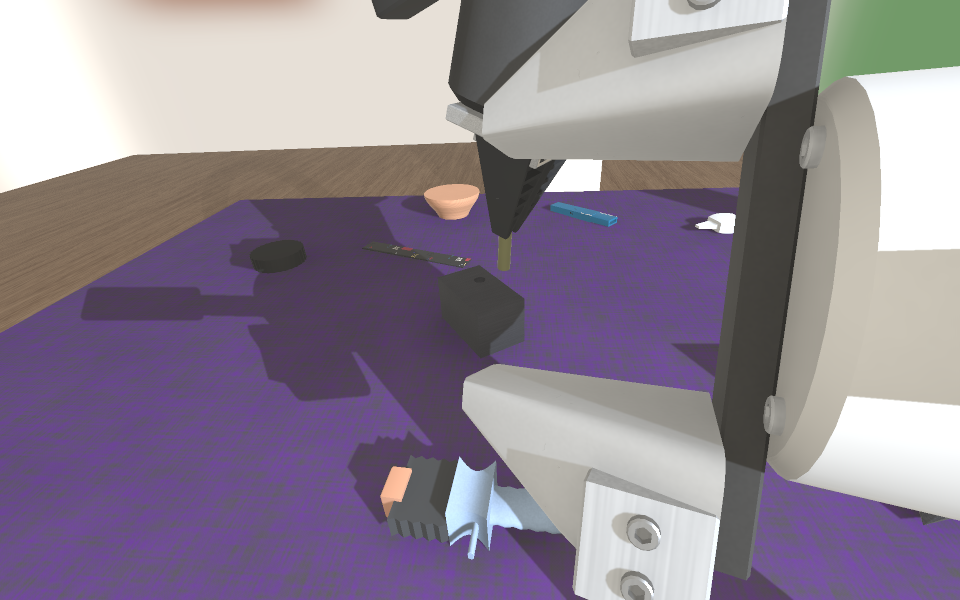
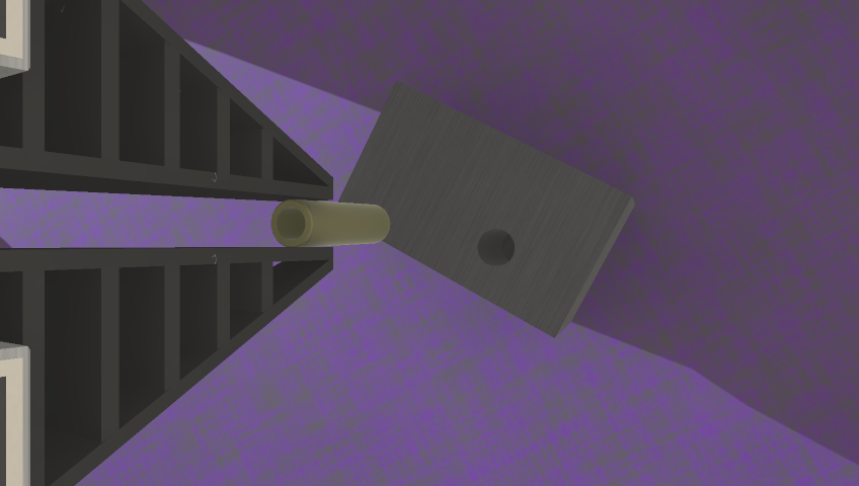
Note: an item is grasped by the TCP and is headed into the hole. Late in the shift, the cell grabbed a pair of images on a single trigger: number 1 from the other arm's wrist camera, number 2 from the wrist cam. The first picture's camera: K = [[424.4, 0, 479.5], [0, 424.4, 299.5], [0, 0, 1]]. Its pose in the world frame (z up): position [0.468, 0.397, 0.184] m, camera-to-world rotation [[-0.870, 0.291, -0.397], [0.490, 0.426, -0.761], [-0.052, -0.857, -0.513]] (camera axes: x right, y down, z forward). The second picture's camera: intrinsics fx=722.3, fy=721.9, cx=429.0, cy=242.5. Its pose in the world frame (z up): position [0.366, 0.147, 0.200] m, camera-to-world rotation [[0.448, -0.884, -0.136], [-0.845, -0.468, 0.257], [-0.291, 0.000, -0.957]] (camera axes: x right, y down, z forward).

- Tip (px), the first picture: [503, 267]
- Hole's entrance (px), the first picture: [479, 279]
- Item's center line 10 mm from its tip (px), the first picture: [504, 253]
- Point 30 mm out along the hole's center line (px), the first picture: [477, 238]
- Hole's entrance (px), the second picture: [496, 247]
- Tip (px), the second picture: [372, 224]
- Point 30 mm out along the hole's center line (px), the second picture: [460, 248]
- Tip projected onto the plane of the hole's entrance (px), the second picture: [399, 225]
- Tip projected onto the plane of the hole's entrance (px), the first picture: [504, 290]
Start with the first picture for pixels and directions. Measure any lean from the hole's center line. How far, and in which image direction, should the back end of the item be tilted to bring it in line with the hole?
4° to the left
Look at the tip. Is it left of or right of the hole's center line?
Right
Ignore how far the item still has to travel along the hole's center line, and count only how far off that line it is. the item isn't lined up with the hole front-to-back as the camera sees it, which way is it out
forward, toward the camera
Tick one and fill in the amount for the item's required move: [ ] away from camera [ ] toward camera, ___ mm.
Away from camera, 15.8 mm
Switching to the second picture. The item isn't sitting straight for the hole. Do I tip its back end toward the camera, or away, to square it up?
Toward
